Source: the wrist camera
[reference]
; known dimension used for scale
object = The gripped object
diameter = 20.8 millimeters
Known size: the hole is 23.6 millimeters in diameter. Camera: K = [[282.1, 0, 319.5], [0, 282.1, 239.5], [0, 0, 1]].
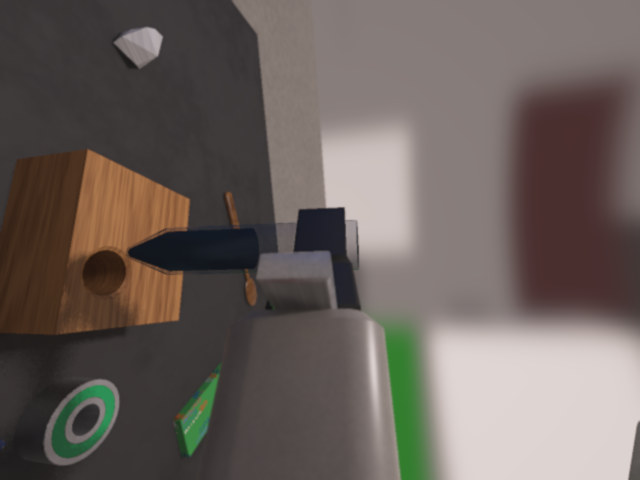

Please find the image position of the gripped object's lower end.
(130, 252)
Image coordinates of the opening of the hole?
(109, 272)
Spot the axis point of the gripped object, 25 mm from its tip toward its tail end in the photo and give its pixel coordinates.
(182, 250)
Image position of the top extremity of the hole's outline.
(109, 249)
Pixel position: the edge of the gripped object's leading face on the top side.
(130, 247)
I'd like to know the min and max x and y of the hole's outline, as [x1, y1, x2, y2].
[85, 249, 129, 295]
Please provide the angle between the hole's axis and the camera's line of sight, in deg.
41
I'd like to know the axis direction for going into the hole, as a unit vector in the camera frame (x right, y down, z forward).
[-0.98, 0.05, 0.22]
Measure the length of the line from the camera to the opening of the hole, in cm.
18.3 cm
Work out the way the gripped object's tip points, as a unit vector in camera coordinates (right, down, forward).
[-0.99, 0.04, 0.09]
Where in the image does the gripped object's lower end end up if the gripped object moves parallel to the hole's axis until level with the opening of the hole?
(81, 254)
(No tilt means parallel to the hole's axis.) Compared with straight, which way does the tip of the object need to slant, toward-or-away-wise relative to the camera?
Away from the camera
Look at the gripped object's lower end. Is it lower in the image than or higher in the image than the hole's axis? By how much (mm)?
9 mm higher
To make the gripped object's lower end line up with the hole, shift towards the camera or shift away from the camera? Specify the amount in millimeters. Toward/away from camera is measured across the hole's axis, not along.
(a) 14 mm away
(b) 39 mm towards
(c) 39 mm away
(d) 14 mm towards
a
